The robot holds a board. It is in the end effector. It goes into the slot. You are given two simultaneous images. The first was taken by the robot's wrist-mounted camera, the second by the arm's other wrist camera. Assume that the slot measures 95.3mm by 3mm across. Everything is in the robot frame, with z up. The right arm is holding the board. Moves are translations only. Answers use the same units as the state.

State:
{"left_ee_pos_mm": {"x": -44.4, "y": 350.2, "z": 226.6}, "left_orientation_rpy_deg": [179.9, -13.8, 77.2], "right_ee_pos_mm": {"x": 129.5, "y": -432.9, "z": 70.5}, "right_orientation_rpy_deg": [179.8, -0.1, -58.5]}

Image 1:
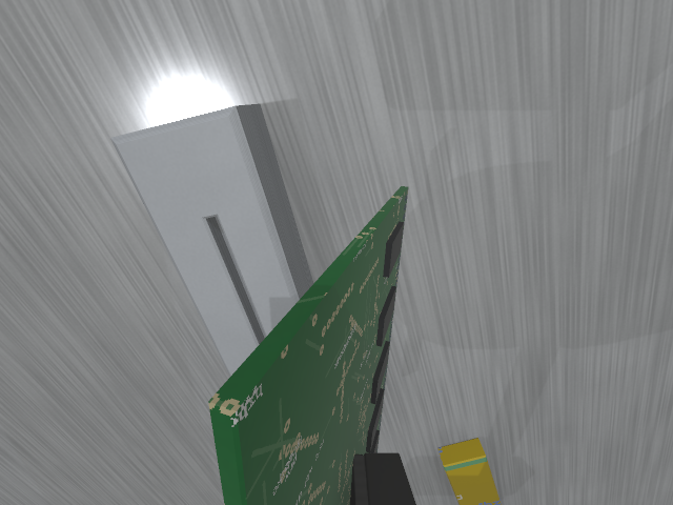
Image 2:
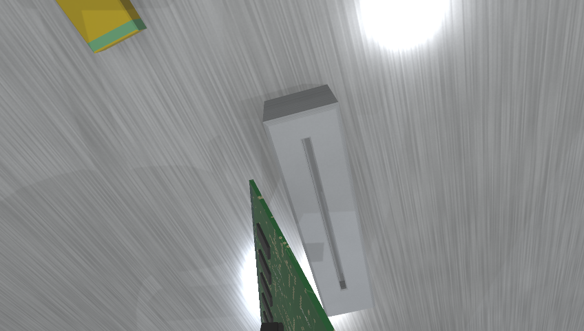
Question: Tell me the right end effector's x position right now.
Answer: 129.5 mm
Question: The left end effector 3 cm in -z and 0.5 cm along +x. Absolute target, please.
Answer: {"x": -39.4, "y": 350.2, "z": 196.6}
